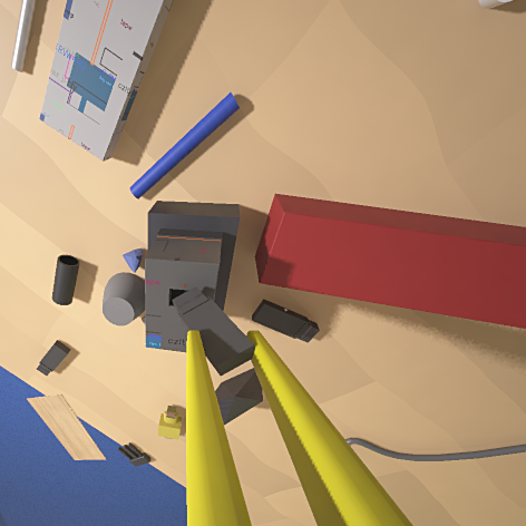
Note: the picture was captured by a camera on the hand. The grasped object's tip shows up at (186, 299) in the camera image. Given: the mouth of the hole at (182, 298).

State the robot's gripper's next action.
Swing the grasped object's tail end 32.7° left, pivoting on its tip. Turn it 21.8° clockwise, as seen from its tail end. Shift the grasped object 2.3 mm left and 3.2 mm farther from the camera. Then push it straight in.
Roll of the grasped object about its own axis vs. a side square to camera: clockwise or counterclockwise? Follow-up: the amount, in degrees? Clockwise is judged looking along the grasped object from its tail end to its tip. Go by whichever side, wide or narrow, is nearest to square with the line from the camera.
14.8° clockwise
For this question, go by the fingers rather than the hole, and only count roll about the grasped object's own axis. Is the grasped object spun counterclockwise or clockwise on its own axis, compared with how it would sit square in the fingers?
Counterclockwise
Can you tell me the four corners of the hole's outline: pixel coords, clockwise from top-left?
(169, 288), (196, 291), (194, 308), (168, 305)
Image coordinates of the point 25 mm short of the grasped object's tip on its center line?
(207, 325)
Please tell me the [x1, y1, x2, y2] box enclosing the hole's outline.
[168, 288, 196, 308]
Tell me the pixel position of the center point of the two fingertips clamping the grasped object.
(222, 337)
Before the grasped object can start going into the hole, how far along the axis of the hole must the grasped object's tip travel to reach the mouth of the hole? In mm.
6.2 mm
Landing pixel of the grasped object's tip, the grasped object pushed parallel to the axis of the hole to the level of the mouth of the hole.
(187, 294)
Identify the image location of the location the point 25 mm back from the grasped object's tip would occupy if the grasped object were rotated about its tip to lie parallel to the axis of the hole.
(180, 323)
